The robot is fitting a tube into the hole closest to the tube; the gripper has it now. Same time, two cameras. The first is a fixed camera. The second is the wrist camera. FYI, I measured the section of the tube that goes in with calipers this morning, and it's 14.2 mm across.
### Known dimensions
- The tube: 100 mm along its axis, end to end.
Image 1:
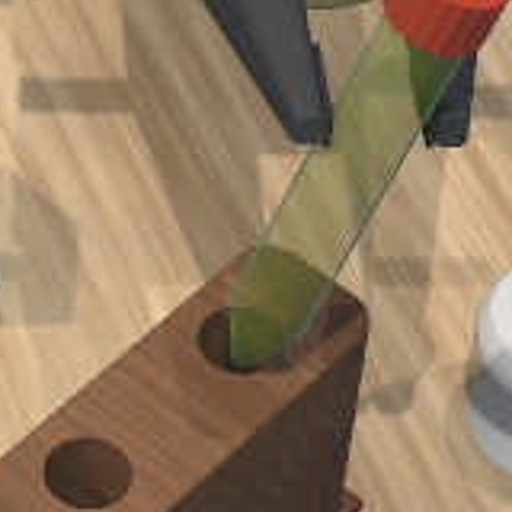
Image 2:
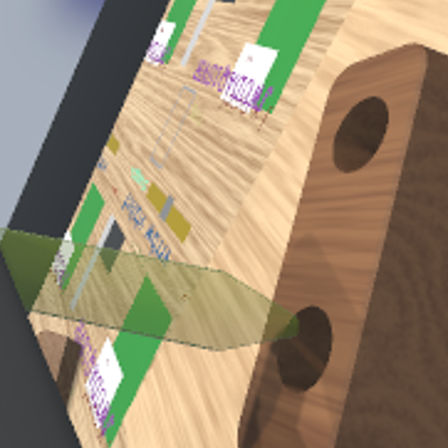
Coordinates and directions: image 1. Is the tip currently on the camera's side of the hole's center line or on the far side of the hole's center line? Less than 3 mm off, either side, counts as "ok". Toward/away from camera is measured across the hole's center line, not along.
camera's side
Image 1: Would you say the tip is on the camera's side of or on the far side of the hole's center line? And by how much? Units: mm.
4.6 mm to the camera's side
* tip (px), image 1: (242, 358)
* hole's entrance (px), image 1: (240, 340)
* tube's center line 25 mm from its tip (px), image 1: (292, 268)
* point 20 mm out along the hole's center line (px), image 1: (249, 265)
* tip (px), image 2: (295, 326)
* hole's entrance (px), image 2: (303, 348)
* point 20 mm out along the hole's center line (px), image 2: (194, 304)
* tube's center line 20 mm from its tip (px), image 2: (178, 302)
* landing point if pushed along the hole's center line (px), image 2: (298, 327)
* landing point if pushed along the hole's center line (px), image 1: (242, 361)
